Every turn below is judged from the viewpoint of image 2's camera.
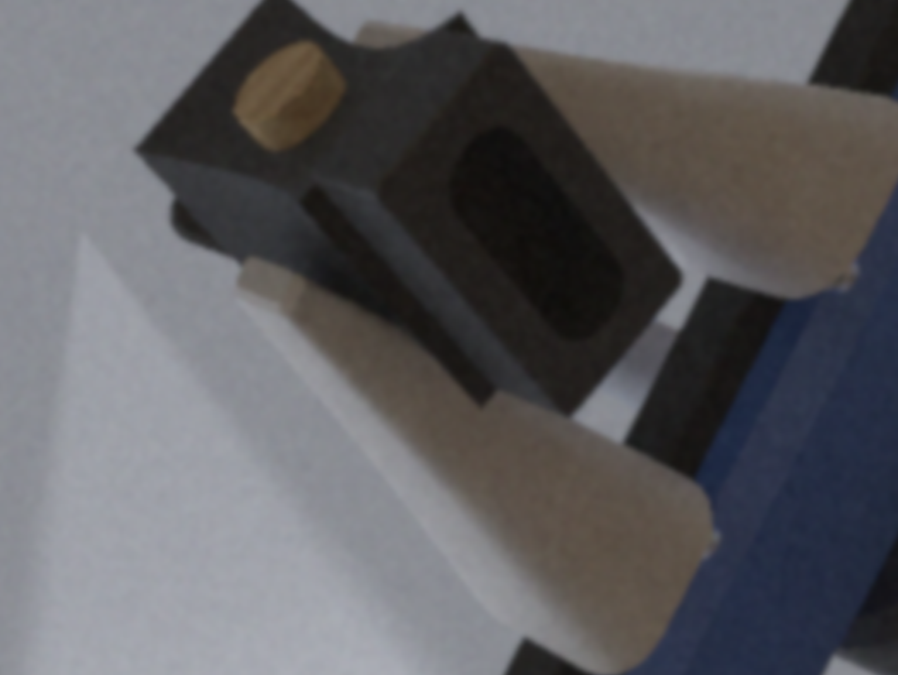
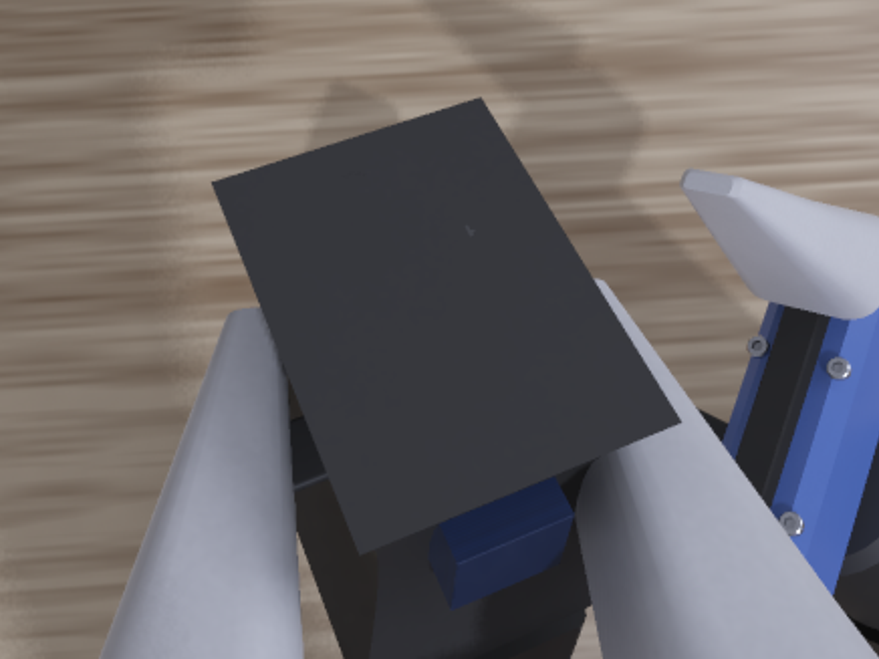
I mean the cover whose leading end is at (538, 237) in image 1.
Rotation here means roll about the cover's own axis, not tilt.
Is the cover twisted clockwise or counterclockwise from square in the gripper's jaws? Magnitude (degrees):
17° counterclockwise
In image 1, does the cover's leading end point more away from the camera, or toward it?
Toward
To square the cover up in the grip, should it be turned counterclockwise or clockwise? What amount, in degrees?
17° clockwise
